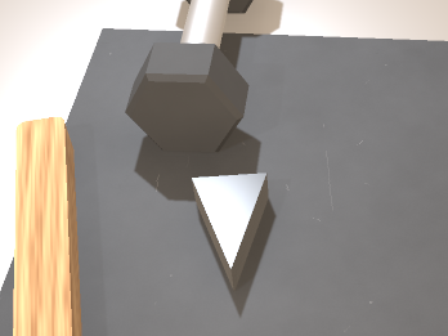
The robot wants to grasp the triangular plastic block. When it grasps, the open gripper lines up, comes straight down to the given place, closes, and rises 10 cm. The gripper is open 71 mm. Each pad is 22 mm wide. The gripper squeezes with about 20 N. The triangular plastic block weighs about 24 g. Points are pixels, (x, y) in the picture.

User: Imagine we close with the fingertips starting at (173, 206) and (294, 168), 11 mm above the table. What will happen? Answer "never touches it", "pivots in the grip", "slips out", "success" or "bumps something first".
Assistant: success
